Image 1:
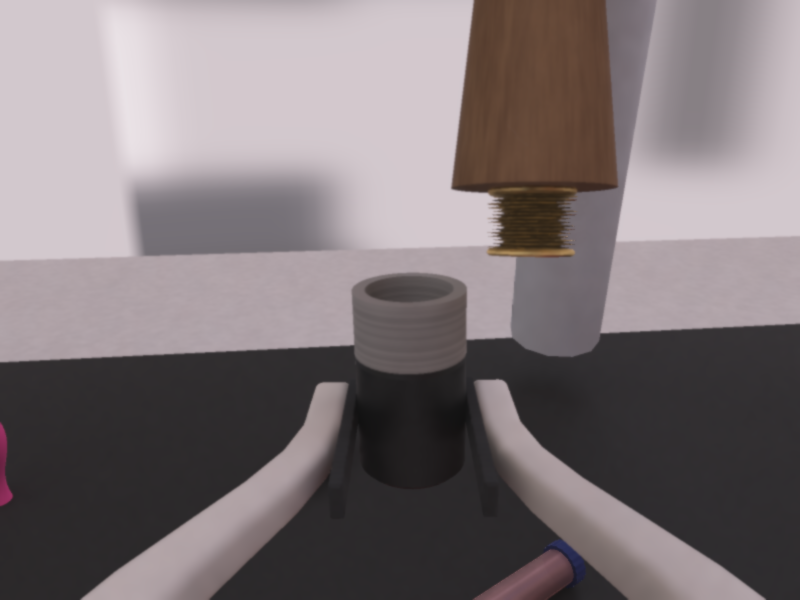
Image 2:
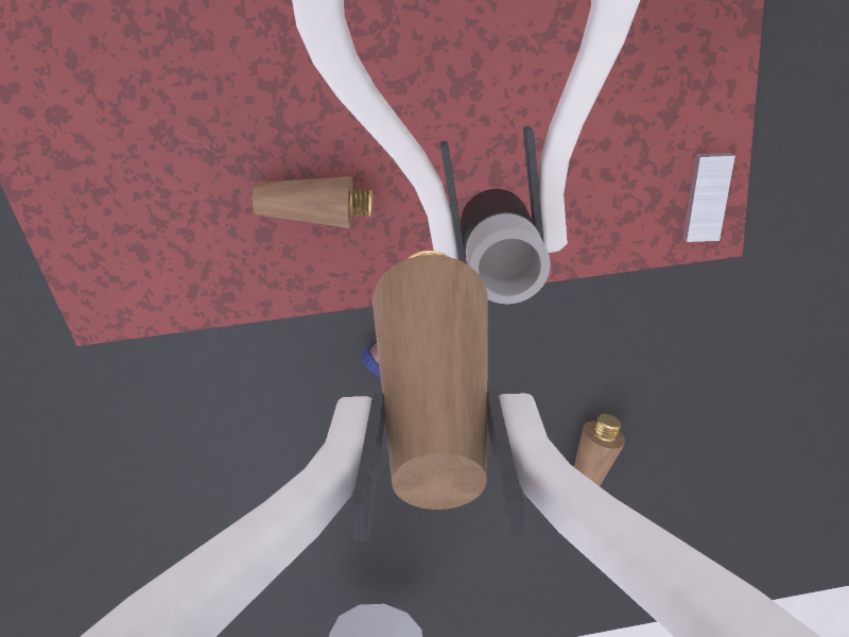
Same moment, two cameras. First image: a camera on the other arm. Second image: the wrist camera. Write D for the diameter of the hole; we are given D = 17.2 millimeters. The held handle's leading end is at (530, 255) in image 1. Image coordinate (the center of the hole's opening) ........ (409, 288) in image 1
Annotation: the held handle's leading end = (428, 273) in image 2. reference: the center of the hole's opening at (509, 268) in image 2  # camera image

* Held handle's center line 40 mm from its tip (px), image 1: (536, 23)
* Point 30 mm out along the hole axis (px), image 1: (405, 126)
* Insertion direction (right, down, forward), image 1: [0.03, 0.95, 0.30]
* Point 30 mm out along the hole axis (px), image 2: (527, 320)
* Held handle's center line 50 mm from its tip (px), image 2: (436, 421)
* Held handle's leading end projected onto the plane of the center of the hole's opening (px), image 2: (428, 262)
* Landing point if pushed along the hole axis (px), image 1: (528, 294)
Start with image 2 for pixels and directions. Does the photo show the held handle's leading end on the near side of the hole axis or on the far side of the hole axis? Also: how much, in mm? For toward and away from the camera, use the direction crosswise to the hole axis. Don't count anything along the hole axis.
Near side, 6.5 mm
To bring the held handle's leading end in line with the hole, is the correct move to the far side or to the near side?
Far side
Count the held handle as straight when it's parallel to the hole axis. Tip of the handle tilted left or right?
Right
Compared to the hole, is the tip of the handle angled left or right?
Right.
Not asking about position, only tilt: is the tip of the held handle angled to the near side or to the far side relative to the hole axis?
Near side
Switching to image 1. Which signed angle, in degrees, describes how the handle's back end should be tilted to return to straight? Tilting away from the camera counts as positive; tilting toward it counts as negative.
-12°
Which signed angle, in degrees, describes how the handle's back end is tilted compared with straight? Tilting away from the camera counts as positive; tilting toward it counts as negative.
+12°
